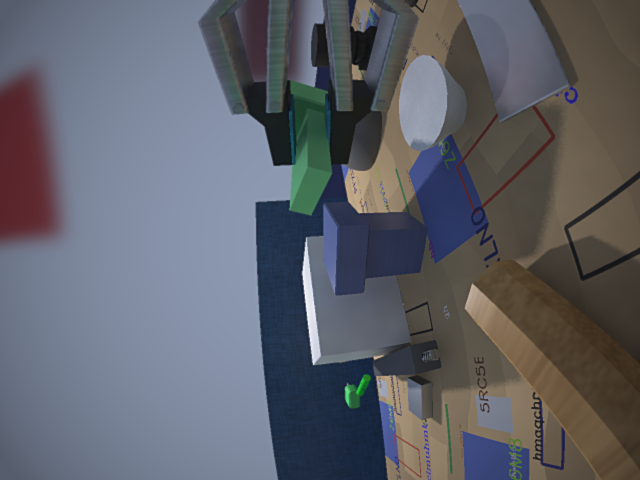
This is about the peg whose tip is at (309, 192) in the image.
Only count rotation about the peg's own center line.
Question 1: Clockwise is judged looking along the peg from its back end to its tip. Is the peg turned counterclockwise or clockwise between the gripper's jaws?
Counterclockwise
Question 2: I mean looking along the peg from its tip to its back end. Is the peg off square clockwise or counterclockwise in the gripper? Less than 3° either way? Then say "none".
Clockwise
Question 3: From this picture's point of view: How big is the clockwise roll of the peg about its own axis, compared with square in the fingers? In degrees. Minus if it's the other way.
20
